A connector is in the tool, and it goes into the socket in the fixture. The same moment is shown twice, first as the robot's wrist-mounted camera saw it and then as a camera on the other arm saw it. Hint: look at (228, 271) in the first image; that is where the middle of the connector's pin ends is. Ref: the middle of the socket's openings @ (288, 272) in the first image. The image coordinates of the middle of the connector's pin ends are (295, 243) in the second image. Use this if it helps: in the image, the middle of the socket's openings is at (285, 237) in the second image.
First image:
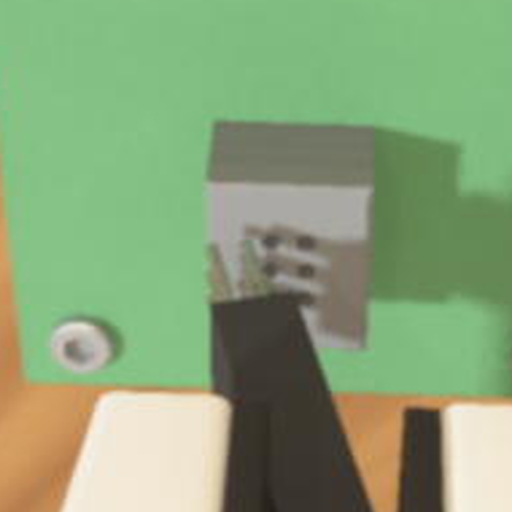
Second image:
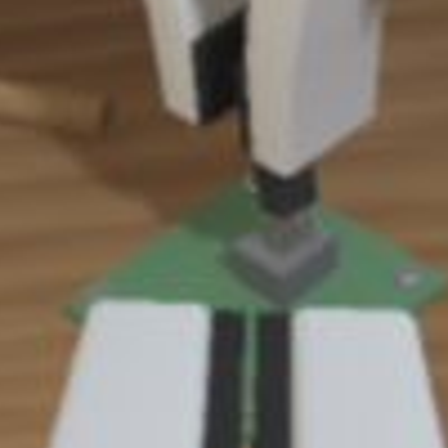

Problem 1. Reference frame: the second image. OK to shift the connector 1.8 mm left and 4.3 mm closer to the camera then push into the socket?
No. That move goes the wrong way. Tilt the connector's rear end 5.3 degrees right and 17.9 degrees closer to the camera, pivoting on its tip. Move the connector 1.8 mm left and 4.3 mm farther from the camera. Then push it straight in.
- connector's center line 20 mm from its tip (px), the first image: (294, 469)
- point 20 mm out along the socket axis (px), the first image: (277, 440)
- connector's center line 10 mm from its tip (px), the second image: (287, 192)
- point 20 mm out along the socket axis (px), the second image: (280, 154)
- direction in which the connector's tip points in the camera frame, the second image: [0.14, 0.83, 0.54]
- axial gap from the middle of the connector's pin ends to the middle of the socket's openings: 2.6 mm
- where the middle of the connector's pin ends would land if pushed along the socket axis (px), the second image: (296, 253)
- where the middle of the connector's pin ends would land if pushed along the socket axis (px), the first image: (230, 251)
